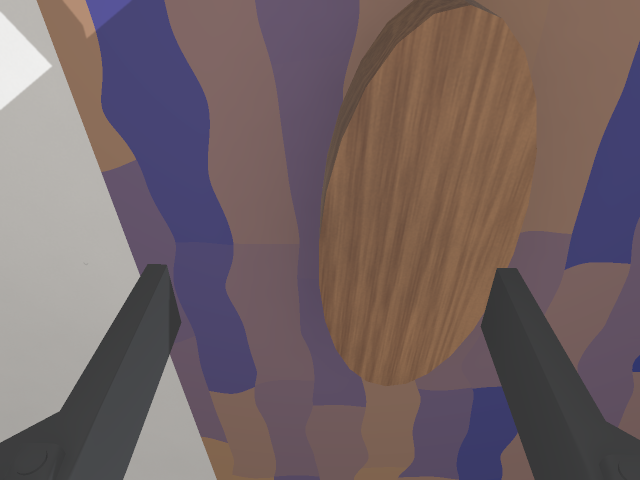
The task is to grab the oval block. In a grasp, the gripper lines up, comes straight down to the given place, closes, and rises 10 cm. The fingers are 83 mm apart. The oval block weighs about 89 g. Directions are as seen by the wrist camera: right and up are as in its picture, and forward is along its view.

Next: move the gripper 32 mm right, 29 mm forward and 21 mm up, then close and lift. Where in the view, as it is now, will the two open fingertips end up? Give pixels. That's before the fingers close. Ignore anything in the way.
(300, 221) and (554, 224)

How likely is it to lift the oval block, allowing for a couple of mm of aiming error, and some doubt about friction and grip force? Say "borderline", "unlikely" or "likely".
likely

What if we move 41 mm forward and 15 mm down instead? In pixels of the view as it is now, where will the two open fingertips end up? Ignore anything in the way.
(211, 323) and (445, 326)

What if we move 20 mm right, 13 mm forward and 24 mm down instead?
(254, 370) and (538, 375)
